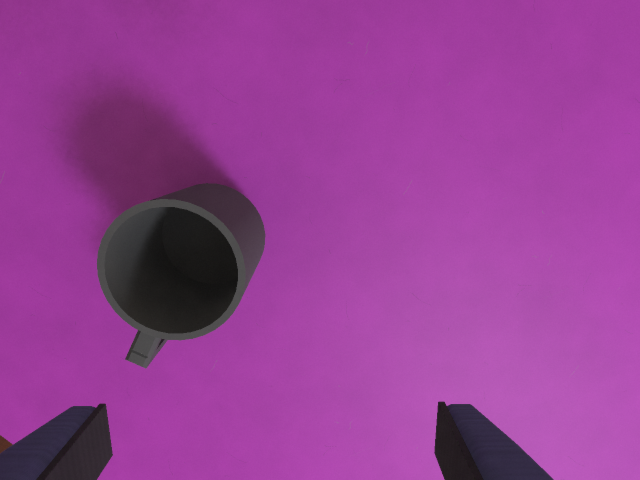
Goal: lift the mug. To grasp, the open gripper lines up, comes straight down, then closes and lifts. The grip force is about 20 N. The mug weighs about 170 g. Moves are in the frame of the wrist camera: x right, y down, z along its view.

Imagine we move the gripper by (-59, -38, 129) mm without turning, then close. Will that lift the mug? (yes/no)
yes

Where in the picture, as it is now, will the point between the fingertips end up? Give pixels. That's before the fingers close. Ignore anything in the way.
(192, 251)

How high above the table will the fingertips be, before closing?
42 mm
